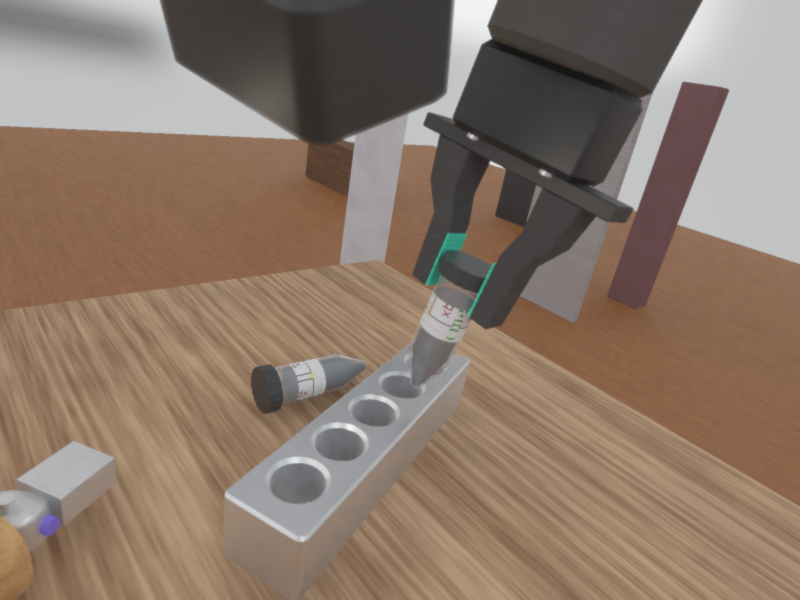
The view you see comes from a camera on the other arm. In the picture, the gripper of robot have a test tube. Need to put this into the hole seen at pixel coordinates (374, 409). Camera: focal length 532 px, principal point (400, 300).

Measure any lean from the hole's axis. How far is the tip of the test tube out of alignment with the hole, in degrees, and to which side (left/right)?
11 degrees, left

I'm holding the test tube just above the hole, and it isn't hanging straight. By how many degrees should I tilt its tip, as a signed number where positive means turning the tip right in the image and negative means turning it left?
11°

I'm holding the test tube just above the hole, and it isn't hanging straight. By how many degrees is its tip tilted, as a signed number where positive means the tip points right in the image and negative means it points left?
-11°

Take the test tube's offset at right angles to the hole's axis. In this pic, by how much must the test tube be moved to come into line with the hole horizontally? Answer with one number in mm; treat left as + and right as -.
+16.3 mm

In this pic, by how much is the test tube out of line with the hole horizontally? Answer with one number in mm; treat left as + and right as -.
-16.3 mm

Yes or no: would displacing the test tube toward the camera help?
Yes
